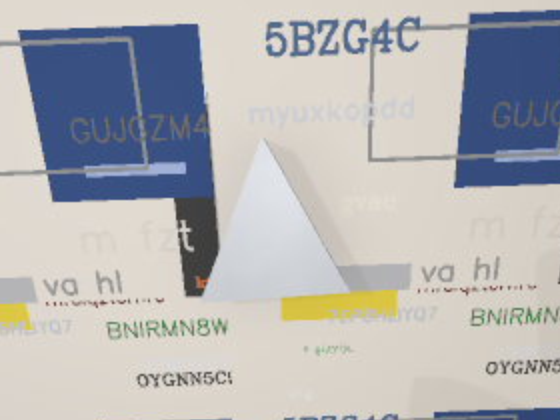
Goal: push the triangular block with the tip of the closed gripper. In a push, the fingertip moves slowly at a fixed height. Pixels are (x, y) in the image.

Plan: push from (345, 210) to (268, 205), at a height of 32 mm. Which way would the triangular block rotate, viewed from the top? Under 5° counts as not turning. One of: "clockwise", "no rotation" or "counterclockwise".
counterclockwise
